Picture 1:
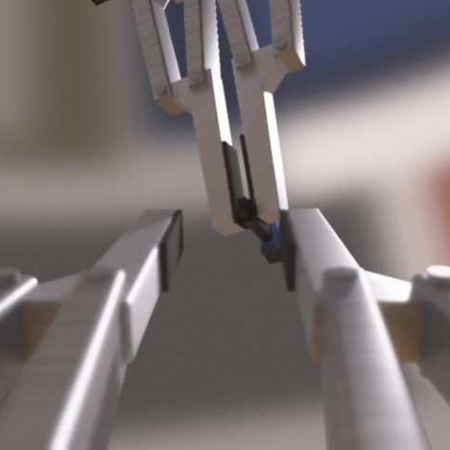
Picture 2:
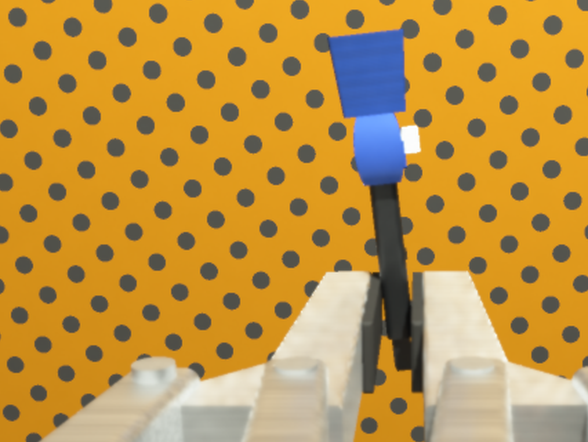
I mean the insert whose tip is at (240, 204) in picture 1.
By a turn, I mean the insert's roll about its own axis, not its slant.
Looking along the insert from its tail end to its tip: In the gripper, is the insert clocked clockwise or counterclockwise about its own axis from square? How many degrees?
2° counterclockwise

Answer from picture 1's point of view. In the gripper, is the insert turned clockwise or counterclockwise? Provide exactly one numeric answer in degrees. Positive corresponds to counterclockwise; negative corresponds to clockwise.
-2

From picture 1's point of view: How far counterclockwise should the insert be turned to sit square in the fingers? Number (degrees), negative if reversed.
2
